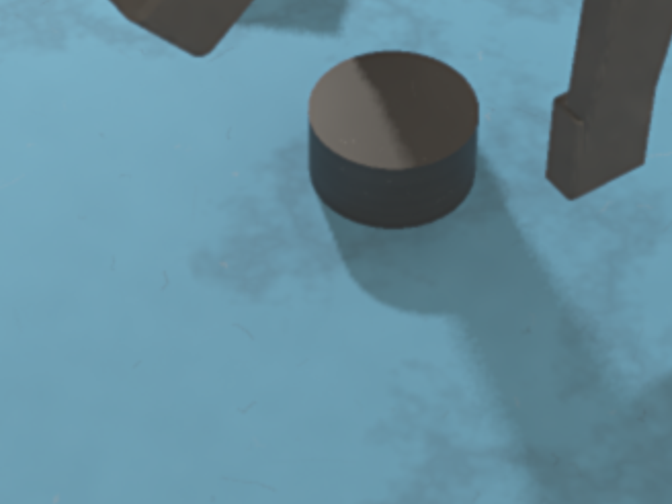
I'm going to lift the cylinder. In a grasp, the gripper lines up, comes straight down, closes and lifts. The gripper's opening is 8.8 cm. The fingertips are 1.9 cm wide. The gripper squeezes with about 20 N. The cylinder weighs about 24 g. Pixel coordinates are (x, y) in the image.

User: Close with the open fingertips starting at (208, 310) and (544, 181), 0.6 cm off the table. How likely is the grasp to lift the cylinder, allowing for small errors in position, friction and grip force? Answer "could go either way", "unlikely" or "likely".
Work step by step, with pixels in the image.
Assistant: Way in: clear.
The fingers overlap it by 1.5 cm from their tips.
They only catch its edge, so the first finger pushes it aside.
Answer: unlikely
